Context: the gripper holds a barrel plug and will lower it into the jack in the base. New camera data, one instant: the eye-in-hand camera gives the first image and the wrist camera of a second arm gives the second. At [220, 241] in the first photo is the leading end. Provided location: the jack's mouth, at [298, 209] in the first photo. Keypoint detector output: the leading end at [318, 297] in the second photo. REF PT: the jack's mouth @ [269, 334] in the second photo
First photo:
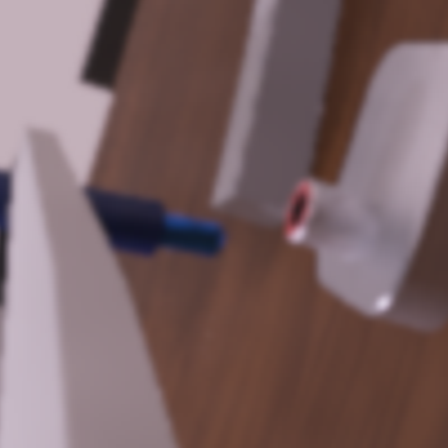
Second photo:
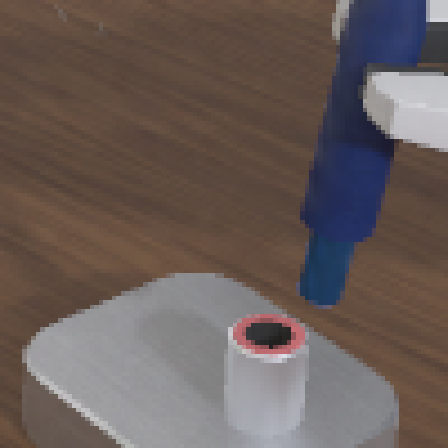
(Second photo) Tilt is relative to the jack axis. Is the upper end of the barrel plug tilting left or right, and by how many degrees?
Right, 7 degrees

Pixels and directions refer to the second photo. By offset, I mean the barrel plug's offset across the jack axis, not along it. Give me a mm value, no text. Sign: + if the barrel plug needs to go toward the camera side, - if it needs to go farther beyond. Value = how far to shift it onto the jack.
-7

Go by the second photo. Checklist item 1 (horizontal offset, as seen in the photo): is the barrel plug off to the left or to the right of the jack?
Right
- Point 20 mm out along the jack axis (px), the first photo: [182, 172]
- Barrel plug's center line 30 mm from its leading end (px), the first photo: [36, 205]
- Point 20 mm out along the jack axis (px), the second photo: [280, 196]
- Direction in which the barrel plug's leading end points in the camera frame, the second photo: [-0.19, 0.79, 0.58]
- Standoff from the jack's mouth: 10 mm
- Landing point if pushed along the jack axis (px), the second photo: [312, 368]
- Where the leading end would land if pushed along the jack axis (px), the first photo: [279, 259]
